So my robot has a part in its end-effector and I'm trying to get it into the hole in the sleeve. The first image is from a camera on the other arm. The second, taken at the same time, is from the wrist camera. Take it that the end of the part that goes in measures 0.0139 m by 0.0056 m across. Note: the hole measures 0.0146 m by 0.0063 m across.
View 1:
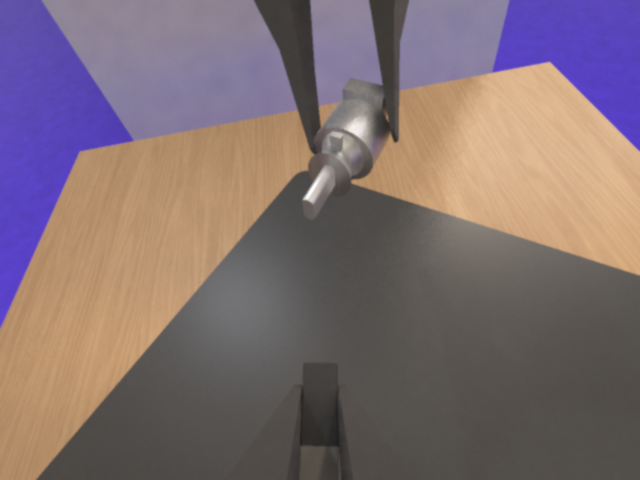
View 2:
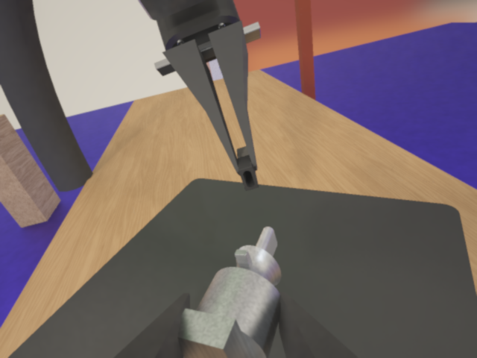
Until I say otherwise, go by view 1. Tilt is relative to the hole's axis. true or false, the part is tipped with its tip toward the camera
false
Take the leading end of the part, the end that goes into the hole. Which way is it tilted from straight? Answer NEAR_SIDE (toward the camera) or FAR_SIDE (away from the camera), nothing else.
FAR_SIDE
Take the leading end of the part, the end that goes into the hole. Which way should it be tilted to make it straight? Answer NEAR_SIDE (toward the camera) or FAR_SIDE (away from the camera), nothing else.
NEAR_SIDE
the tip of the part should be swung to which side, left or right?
right
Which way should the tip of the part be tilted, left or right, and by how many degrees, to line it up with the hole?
Right, 25 degrees
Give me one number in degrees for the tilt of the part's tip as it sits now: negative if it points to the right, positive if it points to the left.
+25°
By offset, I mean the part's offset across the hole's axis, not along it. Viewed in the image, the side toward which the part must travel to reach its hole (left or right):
Right
